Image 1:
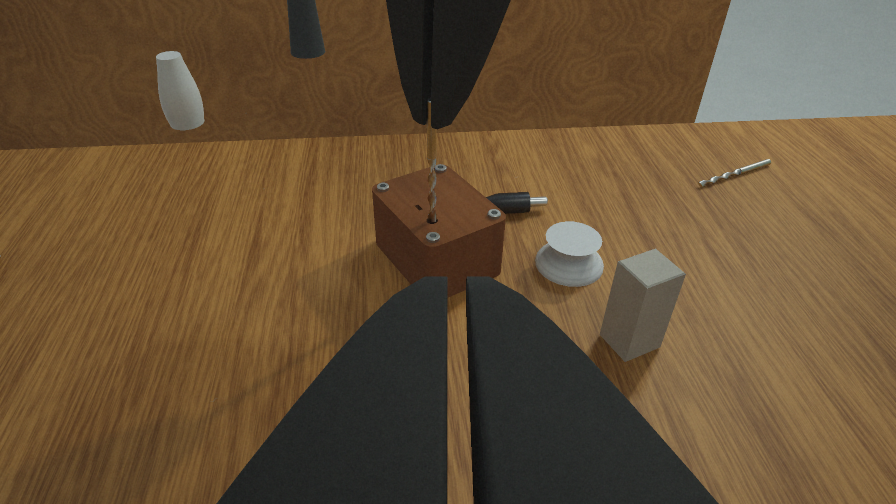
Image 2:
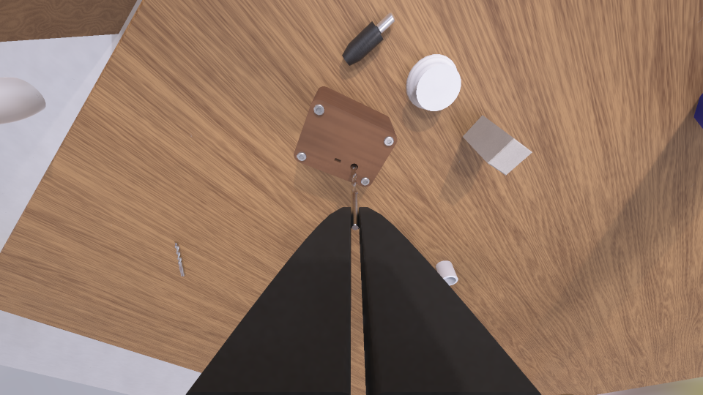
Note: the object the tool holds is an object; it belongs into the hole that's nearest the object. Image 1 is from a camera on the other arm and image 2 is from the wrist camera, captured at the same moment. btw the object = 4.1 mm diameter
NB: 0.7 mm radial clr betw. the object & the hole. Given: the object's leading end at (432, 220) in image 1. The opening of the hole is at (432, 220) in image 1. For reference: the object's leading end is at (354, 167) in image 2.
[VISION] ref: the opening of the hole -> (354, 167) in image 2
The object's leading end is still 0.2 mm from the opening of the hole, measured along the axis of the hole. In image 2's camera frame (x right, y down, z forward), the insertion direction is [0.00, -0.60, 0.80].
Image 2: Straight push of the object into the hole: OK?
Yes. It's lined up and straight, so push it straight in.
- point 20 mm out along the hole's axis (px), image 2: (354, 182)
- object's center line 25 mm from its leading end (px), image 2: (354, 187)
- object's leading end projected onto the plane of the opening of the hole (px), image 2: (354, 167)
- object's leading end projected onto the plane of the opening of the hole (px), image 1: (432, 220)
